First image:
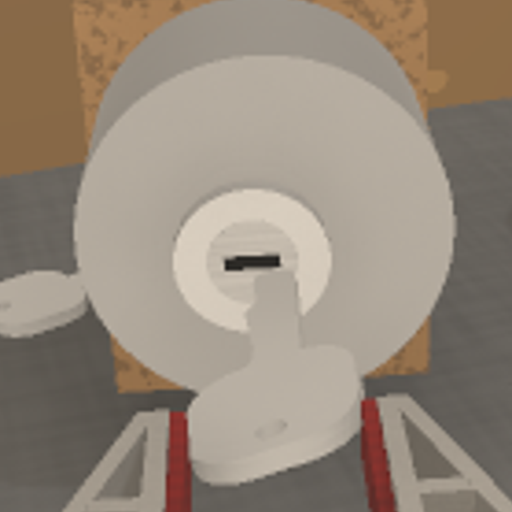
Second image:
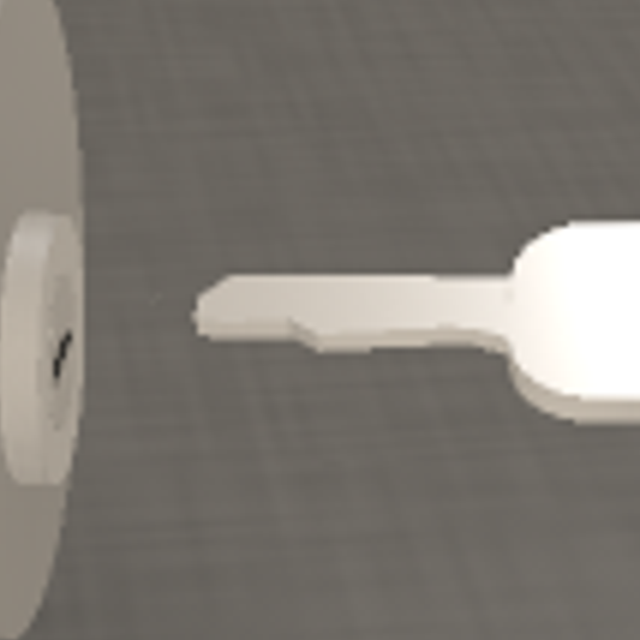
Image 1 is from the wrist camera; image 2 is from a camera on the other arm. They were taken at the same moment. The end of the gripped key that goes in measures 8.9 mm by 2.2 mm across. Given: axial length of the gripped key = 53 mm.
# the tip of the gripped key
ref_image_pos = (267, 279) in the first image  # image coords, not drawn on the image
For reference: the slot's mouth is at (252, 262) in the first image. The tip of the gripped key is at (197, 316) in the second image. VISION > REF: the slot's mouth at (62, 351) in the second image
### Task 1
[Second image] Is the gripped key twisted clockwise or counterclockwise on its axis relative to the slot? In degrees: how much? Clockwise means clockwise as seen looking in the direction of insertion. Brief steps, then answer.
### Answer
Across its tip, its midline runs from (196, 307) to (198, 324)
Matched to the slot, that would run from (196, 305) to (198, 326)
So it's rolled about 17° counterclockwise
=> Counterclockwise, 17°

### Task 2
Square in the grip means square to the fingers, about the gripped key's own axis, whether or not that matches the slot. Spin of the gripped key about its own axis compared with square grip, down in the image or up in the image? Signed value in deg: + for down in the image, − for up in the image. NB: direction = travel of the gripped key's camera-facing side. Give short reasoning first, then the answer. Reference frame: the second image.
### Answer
Across its tip, its midline runs from (196, 307) to (198, 324)
Square in the fingers, that would run from (196, 305) to (198, 326)
So it's rolled about 17° down in the image
=> 17

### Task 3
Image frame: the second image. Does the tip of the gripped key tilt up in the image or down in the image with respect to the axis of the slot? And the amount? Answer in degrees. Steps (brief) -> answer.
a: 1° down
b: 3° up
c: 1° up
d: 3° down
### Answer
Tip at (197, 316)
30 mm back along its center line: (511, 319)
If it were straight, that would be at (510, 334)
The difference has a component of 15.1 px up in the image
At about 10.8 px/mm, that's 15.1 / 10.8 = 1.4 mm
Its back end leans asin(1.4 / 30) = 3° that way, so its tip points down in the image
=> d

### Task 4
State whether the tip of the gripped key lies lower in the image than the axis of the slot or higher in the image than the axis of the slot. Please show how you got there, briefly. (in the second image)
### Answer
Tip at (197, 316), slot at (62, 351)
Gap along the axis ≈ 12.9 mm
Pushed straight in, it lands at (64, 308)
Its miss has a component of 43.2 px up in the image
Scale that way ≈ 10.63 px/mm
Offset = 43.2 / 10.63 = 4.1 mm
=> Higher
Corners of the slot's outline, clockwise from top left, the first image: (223, 257), (280, 253), (281, 267), (224, 271)
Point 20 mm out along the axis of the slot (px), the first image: (255, 322)
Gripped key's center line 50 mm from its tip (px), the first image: (276, 447)
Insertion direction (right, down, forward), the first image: [-0.02, -0.48, 0.88]
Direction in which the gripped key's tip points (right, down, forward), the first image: [-0.01, -0.43, 0.90]
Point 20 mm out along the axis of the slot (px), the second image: (268, 363)
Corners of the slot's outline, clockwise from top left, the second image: (69, 317), (70, 340), (54, 386), (53, 363)
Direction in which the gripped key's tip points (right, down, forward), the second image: [-1.00, -0.03, 0.09]
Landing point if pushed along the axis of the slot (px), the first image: (264, 242)
